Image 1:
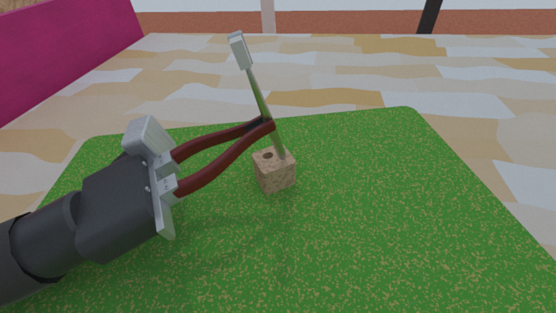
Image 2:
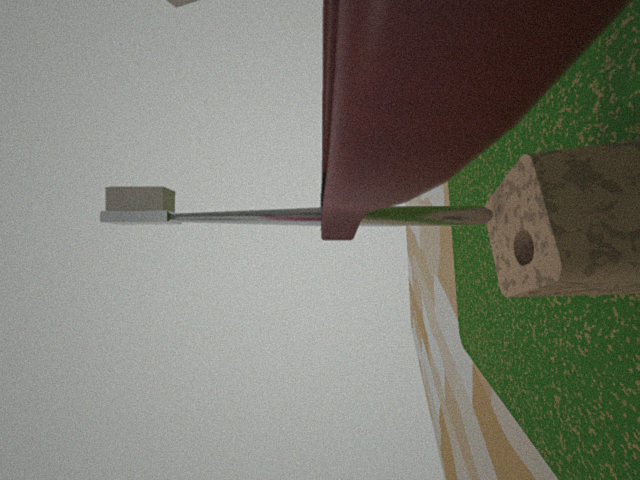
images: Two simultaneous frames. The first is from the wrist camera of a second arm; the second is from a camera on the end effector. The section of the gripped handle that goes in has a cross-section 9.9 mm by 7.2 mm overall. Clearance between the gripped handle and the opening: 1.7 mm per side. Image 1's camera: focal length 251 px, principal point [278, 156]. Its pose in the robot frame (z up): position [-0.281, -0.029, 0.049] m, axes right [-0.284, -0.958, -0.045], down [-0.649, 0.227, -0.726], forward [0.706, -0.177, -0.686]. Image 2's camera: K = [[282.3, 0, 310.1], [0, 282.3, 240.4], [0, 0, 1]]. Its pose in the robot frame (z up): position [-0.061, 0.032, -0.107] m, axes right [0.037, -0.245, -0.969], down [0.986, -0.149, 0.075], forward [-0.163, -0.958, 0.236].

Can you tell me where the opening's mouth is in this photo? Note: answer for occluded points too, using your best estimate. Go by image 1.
[267, 155]
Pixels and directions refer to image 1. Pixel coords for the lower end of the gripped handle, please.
[283, 158]
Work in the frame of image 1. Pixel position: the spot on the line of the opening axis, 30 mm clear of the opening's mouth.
[265, 135]
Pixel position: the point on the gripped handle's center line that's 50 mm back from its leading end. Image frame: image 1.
[270, 126]
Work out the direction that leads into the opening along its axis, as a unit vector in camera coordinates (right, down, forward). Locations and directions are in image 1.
[0.05, 0.73, 0.69]
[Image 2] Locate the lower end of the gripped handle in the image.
[487, 215]
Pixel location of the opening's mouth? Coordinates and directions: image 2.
[523, 247]
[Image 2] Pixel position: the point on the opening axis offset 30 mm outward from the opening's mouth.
[421, 254]
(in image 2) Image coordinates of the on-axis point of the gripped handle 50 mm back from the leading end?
[354, 216]
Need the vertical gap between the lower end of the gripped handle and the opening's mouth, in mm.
3.5 mm
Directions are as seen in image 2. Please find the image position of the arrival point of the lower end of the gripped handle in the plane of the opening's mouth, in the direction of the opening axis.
[498, 214]
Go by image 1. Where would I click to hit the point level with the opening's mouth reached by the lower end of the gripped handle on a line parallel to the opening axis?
[283, 160]
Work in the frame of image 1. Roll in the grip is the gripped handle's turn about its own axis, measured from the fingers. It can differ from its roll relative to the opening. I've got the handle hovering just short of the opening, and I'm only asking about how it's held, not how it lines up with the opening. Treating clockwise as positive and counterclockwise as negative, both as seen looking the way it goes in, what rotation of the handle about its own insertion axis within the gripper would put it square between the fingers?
-17°
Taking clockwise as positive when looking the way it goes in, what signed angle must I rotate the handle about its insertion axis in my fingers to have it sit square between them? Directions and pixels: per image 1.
-17°
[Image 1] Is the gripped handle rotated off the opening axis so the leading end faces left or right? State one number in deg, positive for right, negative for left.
13
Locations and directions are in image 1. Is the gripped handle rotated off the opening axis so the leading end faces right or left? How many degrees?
right, 13°
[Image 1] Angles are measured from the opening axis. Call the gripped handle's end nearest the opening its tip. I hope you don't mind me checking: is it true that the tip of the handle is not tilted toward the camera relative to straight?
Yes
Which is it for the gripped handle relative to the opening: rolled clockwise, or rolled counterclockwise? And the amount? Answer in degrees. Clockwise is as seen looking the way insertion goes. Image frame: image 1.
clockwise, 17°
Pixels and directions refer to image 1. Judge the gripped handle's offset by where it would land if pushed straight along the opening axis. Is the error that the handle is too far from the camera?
No
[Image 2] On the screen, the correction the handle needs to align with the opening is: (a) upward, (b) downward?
(b) downward
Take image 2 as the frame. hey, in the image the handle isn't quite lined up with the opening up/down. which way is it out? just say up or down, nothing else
up
